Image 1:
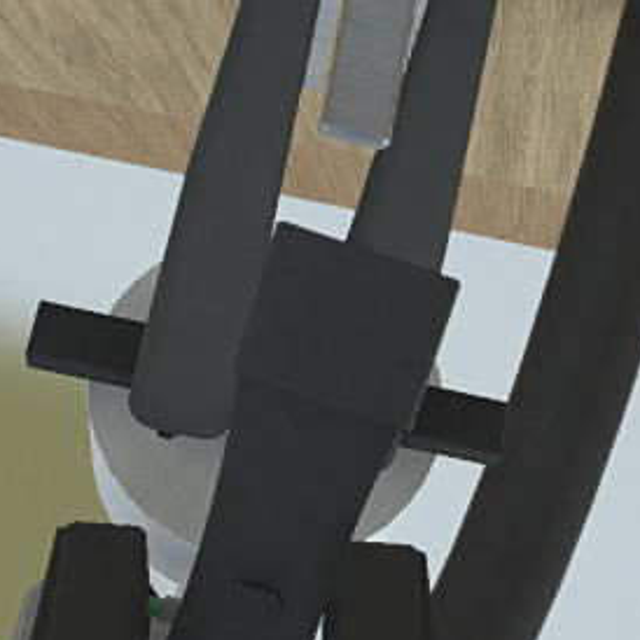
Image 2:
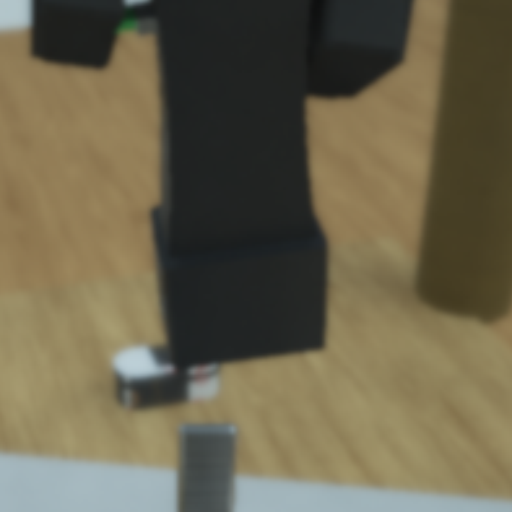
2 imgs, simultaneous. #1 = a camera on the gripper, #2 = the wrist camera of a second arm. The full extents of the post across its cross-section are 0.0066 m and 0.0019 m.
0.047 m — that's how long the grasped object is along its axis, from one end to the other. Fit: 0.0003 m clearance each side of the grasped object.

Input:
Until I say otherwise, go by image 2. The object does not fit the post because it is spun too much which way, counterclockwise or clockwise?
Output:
counterclockwise

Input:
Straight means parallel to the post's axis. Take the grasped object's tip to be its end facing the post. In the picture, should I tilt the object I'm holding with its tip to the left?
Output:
Yes

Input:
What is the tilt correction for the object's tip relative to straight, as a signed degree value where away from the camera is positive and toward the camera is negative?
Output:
-21°

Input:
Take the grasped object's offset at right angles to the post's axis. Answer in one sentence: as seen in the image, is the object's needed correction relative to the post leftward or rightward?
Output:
Its needed correction is leftward.

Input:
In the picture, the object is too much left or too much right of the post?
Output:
Too much right

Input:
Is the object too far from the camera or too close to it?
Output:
Too far from the camera, by 1.2 mm.
